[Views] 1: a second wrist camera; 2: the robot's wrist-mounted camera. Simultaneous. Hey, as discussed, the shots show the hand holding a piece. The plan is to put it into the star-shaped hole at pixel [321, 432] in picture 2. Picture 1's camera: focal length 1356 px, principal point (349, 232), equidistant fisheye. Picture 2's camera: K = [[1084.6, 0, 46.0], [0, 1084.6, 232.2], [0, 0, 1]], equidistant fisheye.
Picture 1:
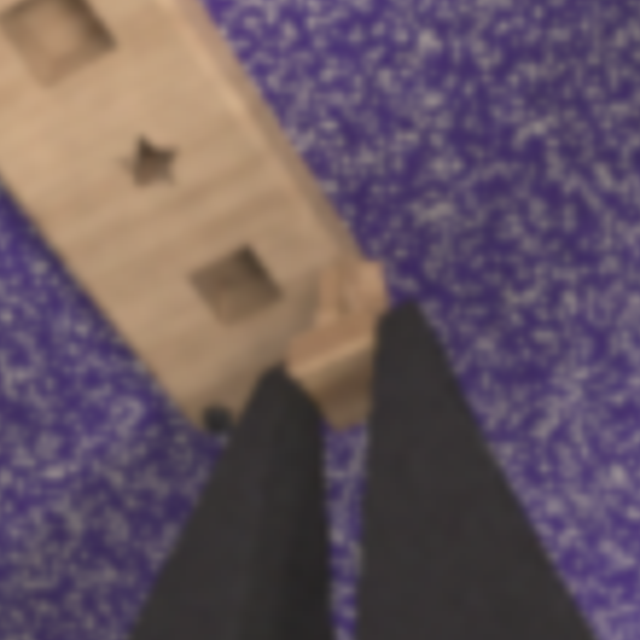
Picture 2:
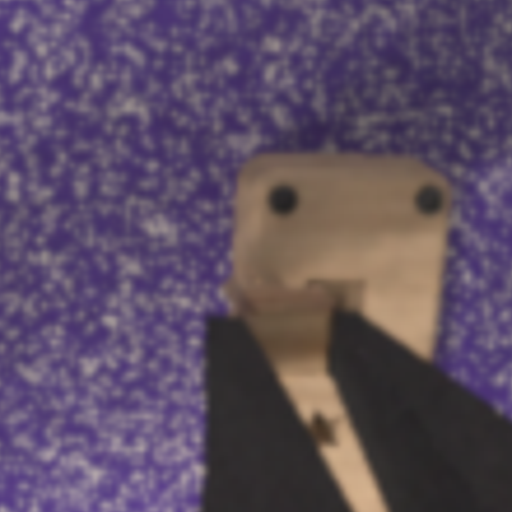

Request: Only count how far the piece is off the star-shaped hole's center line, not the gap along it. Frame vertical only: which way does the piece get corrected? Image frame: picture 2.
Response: Toward the bottom
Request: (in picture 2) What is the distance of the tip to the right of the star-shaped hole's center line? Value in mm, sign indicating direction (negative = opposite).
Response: -17.8
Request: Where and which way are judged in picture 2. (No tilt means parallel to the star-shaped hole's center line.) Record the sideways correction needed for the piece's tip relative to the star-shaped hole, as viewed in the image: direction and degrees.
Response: Right, 3°
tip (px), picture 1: (352, 275)
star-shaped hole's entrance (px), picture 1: (149, 165)
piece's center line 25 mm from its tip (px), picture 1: (353, 372)
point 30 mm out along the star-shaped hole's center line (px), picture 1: (131, 270)
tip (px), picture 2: (246, 284)
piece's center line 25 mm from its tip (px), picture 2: (286, 335)
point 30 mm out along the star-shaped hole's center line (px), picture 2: (365, 508)
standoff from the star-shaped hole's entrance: 2.8 mm
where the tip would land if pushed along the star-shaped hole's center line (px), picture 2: (243, 280)
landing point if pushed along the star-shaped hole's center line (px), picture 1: (352, 266)
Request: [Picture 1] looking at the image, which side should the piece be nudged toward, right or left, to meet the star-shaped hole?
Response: left
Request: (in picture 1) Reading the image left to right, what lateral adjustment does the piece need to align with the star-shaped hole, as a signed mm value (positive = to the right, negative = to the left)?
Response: -32.2 mm
